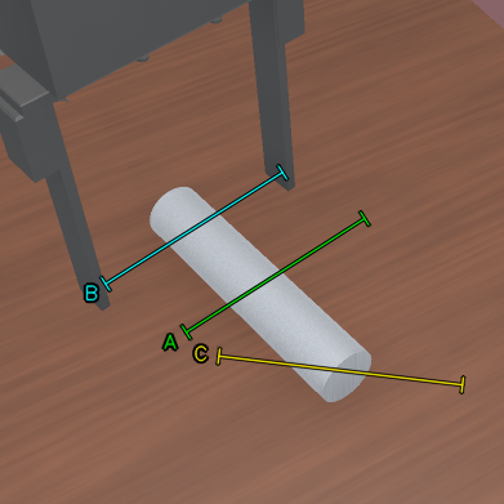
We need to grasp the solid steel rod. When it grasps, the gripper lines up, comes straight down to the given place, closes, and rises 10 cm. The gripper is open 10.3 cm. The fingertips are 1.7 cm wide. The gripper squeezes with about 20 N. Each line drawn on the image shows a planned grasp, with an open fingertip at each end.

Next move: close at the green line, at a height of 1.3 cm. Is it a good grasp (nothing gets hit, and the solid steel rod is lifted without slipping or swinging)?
Yes
